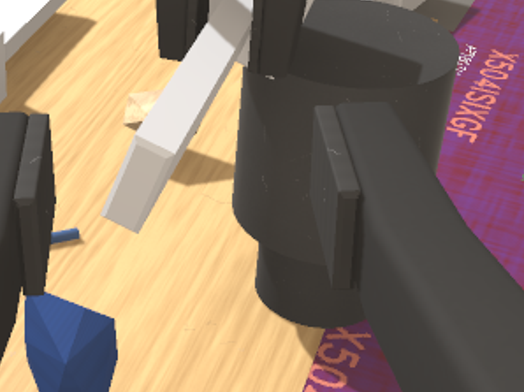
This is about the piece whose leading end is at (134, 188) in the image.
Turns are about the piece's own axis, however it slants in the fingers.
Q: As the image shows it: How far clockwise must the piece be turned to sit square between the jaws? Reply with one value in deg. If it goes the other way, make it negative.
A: -19
